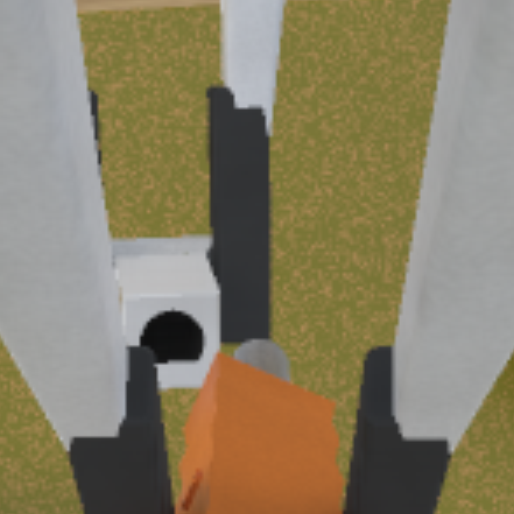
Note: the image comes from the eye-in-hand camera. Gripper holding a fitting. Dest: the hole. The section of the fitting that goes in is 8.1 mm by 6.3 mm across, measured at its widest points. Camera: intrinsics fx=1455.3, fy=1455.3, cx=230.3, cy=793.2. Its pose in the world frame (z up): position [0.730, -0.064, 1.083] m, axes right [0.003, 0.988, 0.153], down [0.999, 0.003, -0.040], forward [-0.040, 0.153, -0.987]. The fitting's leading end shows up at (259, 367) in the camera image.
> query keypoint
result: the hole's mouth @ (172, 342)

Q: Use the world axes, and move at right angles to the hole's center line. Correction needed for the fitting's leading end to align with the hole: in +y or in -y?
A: -y
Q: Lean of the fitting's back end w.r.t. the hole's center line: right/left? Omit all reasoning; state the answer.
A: Left
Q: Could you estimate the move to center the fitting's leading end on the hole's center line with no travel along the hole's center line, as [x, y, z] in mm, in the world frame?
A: [0.8, -10.9, -0.6]
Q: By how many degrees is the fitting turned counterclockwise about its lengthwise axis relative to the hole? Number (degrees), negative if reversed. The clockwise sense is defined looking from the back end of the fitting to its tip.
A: -23.5
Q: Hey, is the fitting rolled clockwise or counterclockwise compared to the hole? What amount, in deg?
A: Clockwise, 23.5 deg
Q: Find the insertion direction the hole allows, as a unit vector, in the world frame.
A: [-0.62, 0.00, -0.79]
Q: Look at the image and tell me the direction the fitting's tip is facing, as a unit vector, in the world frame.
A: [-0.62, 0.14, -0.77]
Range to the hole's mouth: 21.6 cm
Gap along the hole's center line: 11.3 mm
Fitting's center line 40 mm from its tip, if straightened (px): (307, 489)
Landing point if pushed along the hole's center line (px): (248, 339)
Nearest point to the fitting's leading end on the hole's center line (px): (179, 370)
